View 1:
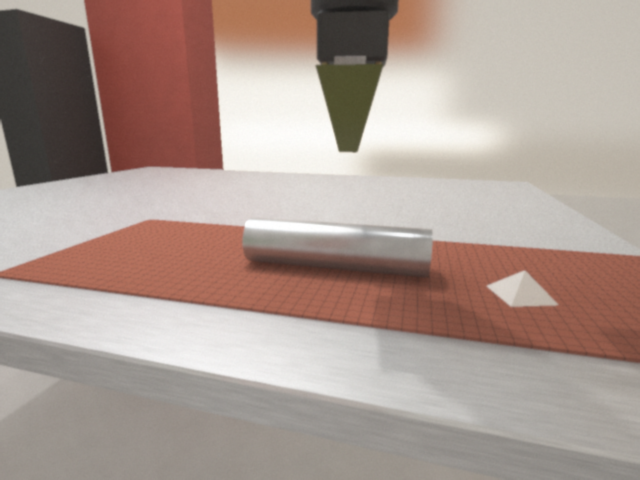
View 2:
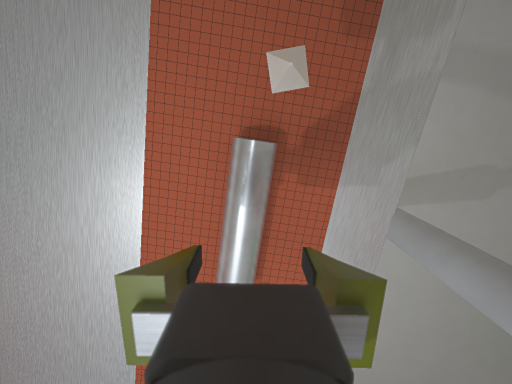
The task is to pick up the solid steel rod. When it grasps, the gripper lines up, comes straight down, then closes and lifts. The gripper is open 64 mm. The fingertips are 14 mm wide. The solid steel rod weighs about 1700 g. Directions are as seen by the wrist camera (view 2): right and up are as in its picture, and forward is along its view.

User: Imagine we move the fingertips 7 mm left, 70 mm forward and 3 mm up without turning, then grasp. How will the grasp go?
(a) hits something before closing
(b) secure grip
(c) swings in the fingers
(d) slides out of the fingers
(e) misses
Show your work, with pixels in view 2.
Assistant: Open fingertips: (211, 231) and (279, 233)
Their height above the table: 38 mm
Way in: clear.
The fingers overlap it by 4 mm from their tips.
They meet a corner or a slope.
That's too steep for friction to hold.
Answer: d
